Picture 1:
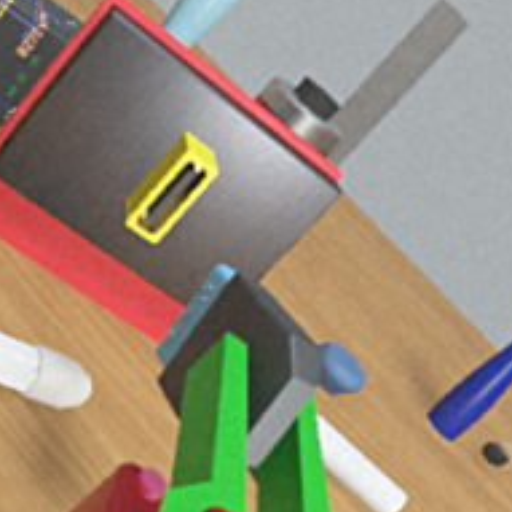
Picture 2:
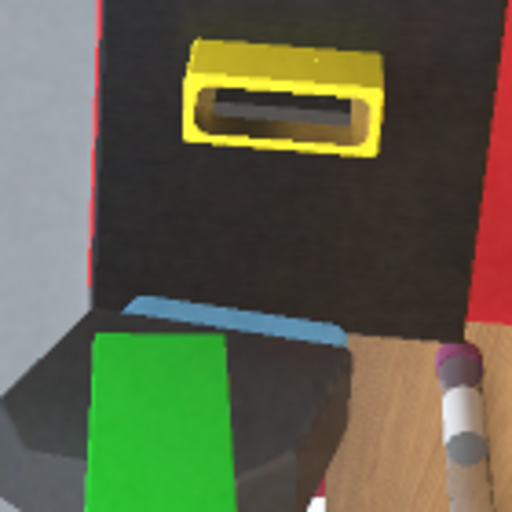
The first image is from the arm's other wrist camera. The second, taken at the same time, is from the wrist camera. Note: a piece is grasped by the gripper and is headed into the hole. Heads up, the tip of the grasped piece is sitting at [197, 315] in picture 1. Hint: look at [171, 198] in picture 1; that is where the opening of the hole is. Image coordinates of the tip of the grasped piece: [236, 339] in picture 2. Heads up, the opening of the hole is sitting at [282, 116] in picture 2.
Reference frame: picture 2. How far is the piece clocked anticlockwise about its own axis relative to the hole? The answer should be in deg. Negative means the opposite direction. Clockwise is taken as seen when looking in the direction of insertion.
2

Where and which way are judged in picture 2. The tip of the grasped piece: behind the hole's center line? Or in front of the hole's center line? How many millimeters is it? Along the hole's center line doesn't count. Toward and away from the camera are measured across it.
0 mm

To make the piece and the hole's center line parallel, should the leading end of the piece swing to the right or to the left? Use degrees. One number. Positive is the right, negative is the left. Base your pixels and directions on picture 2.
-12

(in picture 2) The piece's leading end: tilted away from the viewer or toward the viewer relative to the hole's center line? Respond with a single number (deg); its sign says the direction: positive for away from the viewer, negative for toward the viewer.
9

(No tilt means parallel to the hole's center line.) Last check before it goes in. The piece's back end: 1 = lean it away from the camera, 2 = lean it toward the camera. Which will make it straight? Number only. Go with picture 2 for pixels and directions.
1
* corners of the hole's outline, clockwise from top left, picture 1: [190, 157], [211, 173], [153, 237], [132, 222]
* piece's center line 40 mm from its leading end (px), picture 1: [265, 411]
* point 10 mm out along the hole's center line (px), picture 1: [173, 212]
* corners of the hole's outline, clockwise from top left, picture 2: [195, 84], [372, 99], [367, 148], [192, 133]
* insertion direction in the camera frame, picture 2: [0.10, -0.37, 0.93]
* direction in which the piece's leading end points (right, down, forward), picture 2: [0.29, -0.19, 0.94]
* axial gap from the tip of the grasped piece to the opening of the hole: 68 mm
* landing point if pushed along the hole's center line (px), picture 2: [262, 113]
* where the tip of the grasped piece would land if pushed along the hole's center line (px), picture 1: [178, 191]
